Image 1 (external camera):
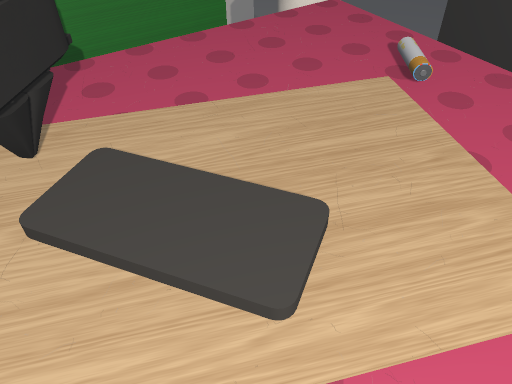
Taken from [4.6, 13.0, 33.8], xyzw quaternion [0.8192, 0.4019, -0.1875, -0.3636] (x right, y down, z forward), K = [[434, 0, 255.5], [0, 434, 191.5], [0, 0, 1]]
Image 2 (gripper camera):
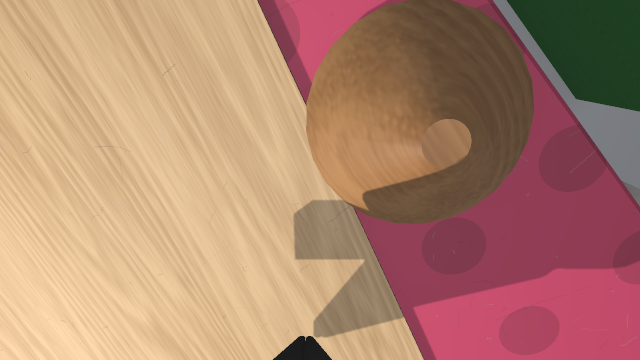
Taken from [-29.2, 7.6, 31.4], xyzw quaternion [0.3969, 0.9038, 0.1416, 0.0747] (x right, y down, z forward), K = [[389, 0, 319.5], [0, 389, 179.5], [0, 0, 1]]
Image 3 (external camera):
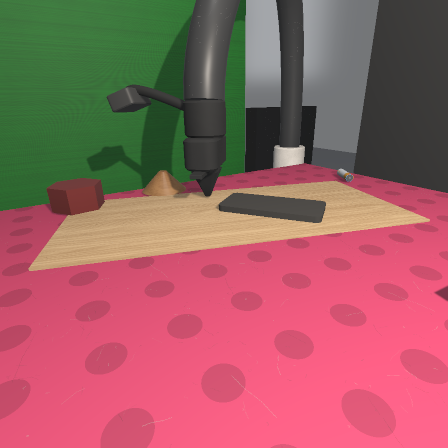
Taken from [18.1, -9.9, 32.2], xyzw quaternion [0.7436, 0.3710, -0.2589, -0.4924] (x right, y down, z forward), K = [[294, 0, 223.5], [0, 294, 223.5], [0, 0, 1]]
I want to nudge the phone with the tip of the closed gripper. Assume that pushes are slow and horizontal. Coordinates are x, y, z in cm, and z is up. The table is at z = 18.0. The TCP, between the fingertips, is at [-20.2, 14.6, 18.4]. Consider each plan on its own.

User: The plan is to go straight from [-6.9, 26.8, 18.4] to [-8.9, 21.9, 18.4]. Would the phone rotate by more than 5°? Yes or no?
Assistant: Yes

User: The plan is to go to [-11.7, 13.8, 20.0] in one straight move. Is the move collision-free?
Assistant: Yes.

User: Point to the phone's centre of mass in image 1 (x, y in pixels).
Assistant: [176, 218]

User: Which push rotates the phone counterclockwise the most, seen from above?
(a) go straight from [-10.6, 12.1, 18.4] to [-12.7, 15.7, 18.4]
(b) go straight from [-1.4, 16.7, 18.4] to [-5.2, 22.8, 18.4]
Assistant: (b)

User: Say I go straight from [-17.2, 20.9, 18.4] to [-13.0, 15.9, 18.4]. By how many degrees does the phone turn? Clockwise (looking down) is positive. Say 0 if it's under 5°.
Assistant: -29

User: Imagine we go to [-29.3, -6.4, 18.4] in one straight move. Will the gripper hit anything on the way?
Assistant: Yes.

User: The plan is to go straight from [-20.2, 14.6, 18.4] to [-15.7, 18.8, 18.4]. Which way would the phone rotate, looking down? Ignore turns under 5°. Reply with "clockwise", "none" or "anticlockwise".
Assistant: clockwise
